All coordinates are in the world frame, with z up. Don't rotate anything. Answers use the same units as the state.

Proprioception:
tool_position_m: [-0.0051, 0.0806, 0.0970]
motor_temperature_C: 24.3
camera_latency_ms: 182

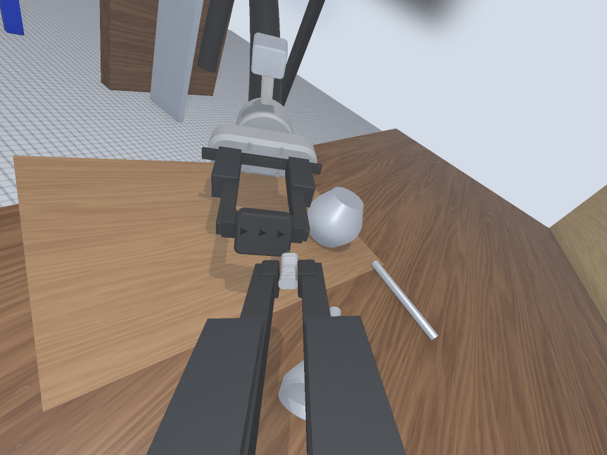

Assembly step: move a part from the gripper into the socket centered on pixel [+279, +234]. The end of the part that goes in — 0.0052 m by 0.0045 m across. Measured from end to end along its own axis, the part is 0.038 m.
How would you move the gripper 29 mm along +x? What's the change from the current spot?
[0.0290, 0.0000, 0.0000]
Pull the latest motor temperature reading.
24.3 C
